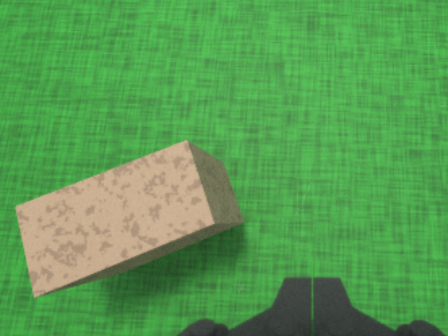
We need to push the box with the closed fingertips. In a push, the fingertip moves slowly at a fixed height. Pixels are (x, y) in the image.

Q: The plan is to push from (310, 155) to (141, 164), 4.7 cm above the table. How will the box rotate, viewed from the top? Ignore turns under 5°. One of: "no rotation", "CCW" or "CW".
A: CCW
